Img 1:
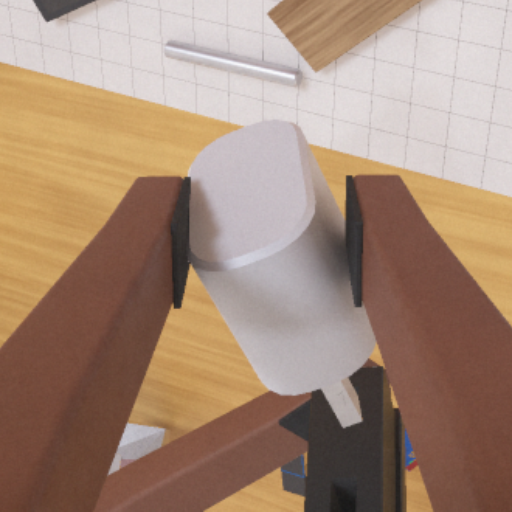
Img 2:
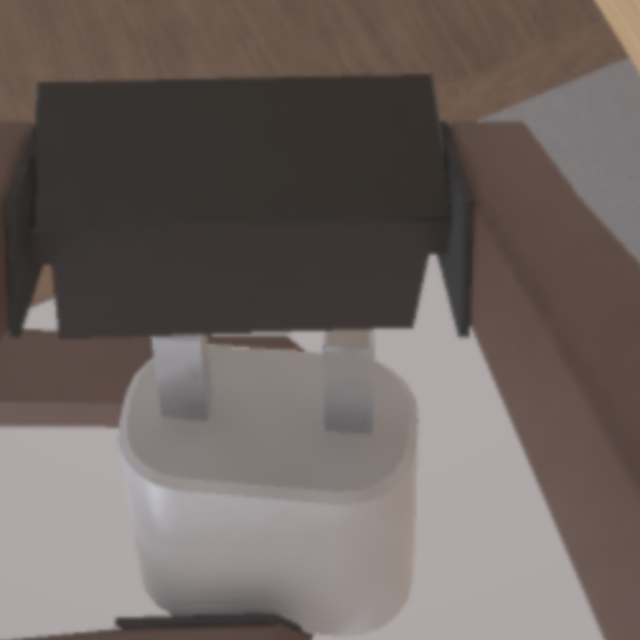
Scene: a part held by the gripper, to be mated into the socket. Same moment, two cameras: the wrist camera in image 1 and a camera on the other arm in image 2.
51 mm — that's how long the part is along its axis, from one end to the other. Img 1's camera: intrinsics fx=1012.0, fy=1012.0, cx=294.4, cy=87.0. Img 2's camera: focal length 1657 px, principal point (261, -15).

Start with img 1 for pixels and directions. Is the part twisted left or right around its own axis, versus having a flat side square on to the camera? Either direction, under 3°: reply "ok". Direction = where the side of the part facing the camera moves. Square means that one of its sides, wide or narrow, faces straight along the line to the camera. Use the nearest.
Left
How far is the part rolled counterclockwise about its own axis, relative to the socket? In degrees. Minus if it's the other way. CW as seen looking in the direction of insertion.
11
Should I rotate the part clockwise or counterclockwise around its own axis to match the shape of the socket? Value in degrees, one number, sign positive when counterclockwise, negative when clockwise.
-11
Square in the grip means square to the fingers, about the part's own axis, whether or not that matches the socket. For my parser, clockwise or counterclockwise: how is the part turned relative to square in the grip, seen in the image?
counterclockwise
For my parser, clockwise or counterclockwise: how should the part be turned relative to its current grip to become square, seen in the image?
clockwise
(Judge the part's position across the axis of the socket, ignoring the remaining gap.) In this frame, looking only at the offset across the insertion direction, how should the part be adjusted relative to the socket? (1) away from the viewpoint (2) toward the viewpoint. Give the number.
2
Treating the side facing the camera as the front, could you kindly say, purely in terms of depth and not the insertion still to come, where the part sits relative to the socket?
Behind it
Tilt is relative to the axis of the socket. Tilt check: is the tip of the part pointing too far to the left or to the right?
right
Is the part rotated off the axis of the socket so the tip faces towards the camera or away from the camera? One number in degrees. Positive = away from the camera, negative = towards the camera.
-7
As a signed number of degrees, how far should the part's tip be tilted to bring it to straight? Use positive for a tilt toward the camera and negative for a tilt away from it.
-7°
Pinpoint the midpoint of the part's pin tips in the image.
(344, 371)
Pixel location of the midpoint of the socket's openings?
(345, 446)
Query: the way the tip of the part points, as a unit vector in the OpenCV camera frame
[0.37, 0.79, 0.49]
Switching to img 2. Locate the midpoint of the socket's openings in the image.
(234, 273)
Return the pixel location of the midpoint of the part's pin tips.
(262, 331)
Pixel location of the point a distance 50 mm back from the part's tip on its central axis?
(277, 553)
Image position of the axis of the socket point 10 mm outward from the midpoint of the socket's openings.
(231, 316)
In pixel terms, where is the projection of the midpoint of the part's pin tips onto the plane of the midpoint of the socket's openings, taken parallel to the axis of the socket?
(269, 249)
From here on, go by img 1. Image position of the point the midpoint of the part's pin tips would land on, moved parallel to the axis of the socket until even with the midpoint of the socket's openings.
(360, 427)
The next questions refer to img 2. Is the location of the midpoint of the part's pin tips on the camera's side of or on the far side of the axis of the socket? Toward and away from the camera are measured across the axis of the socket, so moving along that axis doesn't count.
Far side
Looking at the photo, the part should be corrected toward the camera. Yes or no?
Yes
